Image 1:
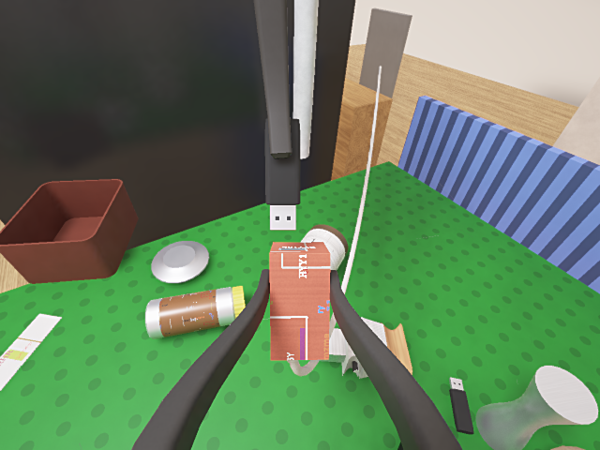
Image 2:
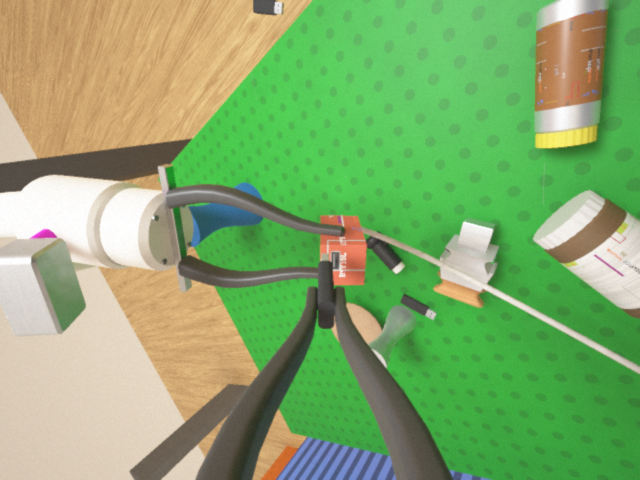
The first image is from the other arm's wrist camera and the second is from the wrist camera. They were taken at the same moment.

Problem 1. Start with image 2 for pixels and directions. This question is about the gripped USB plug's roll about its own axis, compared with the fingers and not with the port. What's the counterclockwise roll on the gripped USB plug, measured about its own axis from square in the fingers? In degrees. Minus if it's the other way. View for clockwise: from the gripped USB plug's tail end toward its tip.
0
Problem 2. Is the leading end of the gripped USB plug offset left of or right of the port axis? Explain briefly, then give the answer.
Tip at [325, 262], port at [335, 260]
Gap along the axis ≈ 10.9 mm
Pushed straight in, it lands at [324, 254]
Its miss has a component of 10.3 px left
Scale that way ≈ 1.6 px/mm
Offset = 10.3 / 1.6 = 6.4 mm
So: left
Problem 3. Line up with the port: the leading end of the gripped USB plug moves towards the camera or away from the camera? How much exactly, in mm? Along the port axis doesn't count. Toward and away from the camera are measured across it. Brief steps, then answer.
Image 2: tip at [325, 262], port at [335, 260]
Image 1: tip at [283, 229], port at [292, 249]
Let g be the gap along the axis, d the offset away from image 2's camera, and s the offset to the right in image 2
s ≈ -6.4 mm
In image 2 it looks 0.5 mm out along the axis: 0.47 g + 0.88 d + 0.03 s = 0.5
In image 1 it looks 9.2 mm out along the axis: 0.98 g + 0.01 d + 0.21 s = 9.2
Solving: g = 10.8 mm, d = -5.0 mm
So: 5.0 mm away
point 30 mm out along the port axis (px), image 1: [292, 188]
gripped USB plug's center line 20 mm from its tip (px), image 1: [283, 187]
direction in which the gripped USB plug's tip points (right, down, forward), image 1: [0.00, 0.99, 0.13]
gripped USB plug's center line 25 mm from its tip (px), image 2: [325, 285]
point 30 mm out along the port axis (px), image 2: [337, 286]
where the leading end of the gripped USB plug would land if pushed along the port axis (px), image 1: [283, 252]
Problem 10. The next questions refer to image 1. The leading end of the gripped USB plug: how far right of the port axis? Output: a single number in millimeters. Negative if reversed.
-4.6
